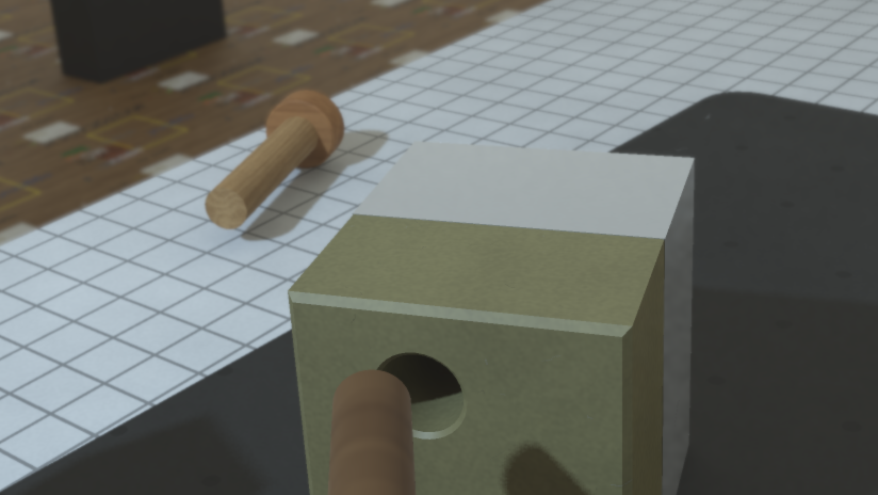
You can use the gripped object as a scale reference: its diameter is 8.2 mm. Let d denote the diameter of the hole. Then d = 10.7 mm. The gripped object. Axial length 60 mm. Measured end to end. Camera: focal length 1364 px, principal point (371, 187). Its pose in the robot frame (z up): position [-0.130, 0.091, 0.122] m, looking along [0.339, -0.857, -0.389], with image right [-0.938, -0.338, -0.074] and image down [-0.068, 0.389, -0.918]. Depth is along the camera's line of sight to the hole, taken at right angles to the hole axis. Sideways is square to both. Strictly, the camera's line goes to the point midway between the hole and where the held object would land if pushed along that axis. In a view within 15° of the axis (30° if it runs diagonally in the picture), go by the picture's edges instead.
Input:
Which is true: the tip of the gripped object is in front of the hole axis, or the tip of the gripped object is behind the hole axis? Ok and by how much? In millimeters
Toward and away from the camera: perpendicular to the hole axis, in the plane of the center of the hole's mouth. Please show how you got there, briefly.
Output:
Leading end at (371, 404), hole at (418, 396)
Gap along the axis ≈ 18.7 mm
Pushed straight in, it lands at (426, 319)
Its miss has a component of 68.9 px toward the viewer
Scale that way ≈ 6.95 px/mm
Offset = 68.9 / 6.95 = 9.9 mm
Final answer: 9.9 mm in front
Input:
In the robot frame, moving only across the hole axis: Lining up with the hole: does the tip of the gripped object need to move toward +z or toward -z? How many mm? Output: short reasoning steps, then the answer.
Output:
Move to the right ≈ 4.0 mm, along [-0.86, 0.00, -0.50]
Move away from the viewer ≈ 9.9 mm, along [0.50, 0.00, -0.86]
z: 4.0 × -0.5 + 9.9 × -0.86 = -10.5 mm
Final answer: 10.5 mm -z
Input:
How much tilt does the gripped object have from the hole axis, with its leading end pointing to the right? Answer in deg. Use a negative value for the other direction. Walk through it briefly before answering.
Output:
Leading end at (371, 404)
10 mm back along its center line: (371, 456)
If it were straight, that would be at (337, 458)
The difference has a component of 28.5 px to the right
At about 10.3 px/mm, that's 28.5 / 10.3 = 2.8 mm
Its tail end leans asin(2.8 / 10) = 16° that way, so its leading end points to the left
Final answer: -16
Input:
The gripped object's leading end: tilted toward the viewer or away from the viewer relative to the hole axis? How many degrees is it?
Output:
12° away
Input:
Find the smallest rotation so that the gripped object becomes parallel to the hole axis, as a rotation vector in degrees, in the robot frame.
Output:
[-2, 0, -20]
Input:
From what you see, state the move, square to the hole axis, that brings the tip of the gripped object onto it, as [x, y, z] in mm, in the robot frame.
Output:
[1.6, 0.0, -10.6]
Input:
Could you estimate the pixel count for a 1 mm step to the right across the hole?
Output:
8.4
